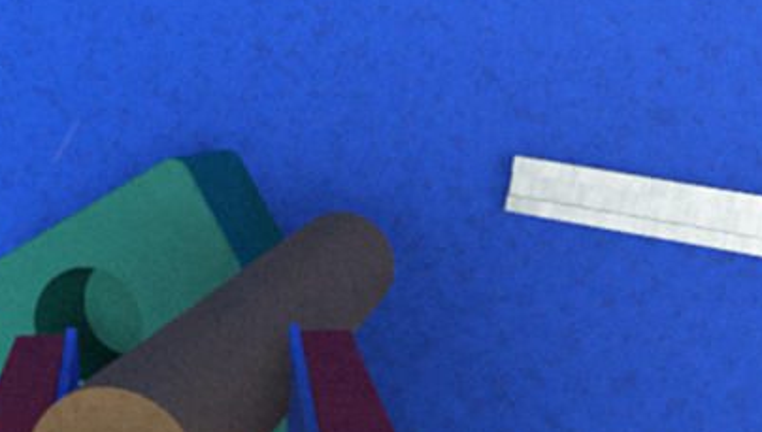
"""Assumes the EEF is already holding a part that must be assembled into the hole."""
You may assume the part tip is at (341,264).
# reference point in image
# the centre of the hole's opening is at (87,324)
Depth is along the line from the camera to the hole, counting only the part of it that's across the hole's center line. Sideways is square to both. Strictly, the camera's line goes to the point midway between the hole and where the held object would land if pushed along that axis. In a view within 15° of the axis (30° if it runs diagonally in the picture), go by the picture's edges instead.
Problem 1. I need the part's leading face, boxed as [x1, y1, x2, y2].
[290, 212, 394, 315]
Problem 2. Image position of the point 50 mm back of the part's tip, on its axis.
(236,362)
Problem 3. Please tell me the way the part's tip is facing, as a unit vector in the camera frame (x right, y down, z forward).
[0.32, -0.17, 0.93]
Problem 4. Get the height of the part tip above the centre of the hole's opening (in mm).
5 mm
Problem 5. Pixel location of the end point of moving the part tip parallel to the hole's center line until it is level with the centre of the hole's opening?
(349,259)
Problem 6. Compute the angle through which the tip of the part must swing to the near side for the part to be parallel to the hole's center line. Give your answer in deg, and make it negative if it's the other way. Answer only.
-2
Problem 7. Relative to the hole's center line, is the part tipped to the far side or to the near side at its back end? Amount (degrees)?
far side, 2°
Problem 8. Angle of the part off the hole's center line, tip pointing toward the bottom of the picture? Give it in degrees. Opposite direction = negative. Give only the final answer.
-3
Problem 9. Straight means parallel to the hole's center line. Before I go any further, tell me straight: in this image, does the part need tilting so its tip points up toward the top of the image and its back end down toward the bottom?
No
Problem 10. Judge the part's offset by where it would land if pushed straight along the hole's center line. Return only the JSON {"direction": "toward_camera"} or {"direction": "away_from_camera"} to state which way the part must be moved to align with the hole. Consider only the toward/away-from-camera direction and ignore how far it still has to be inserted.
{"direction": "away_from_camera"}
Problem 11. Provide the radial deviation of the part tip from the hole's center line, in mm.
40 mm
